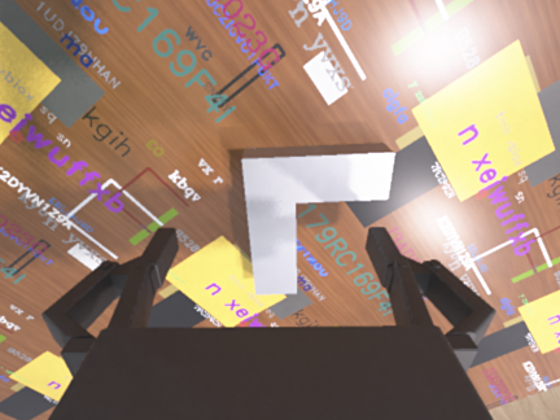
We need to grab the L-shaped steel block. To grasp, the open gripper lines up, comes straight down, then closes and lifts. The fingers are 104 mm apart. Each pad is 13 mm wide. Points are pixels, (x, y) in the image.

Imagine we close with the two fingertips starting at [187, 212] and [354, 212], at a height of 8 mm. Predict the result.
It's held firmly, and lifts cleanly.
